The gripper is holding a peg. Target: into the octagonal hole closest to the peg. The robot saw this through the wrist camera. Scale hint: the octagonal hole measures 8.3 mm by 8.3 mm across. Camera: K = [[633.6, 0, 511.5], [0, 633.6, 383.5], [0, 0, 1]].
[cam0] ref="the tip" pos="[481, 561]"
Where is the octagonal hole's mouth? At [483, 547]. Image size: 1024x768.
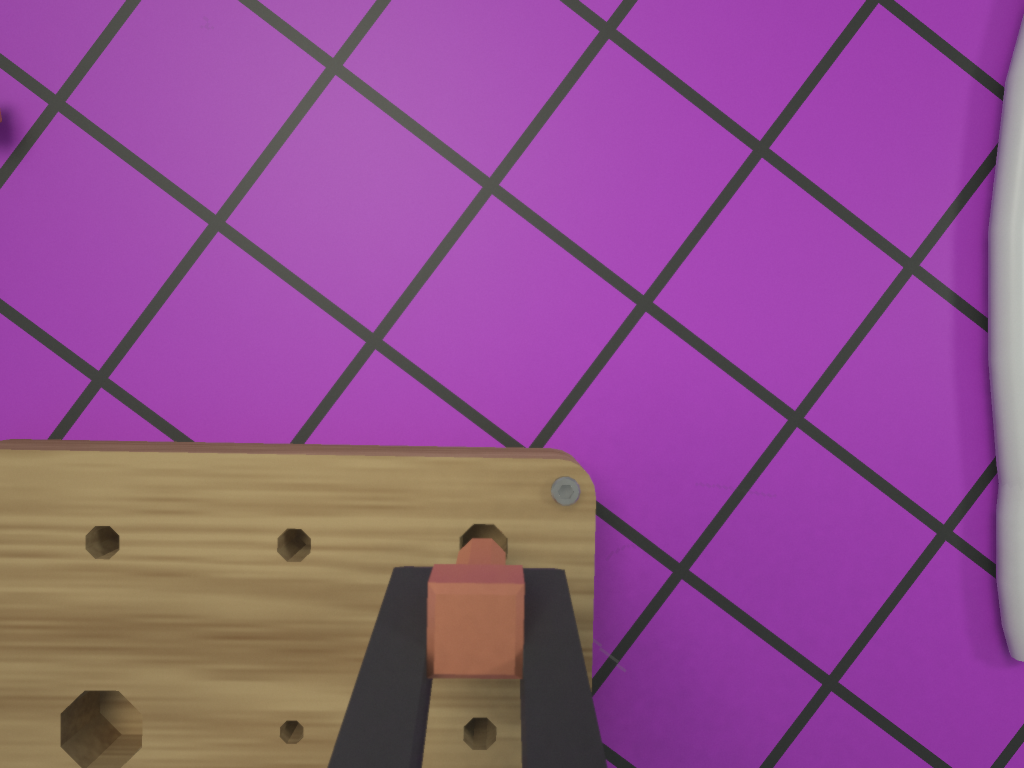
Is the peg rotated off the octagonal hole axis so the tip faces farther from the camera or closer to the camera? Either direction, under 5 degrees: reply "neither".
neither
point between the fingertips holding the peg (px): [479, 588]
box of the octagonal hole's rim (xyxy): [459, 524, 507, 571]
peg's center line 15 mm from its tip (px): [478, 593]
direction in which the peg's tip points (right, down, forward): [-0.02, -0.02, 1.00]
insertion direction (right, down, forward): [-0.02, -0.02, 1.00]
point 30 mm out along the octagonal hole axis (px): [477, 612]
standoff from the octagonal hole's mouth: 8.0 mm
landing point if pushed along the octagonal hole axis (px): [483, 547]
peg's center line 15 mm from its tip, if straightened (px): [478, 593]
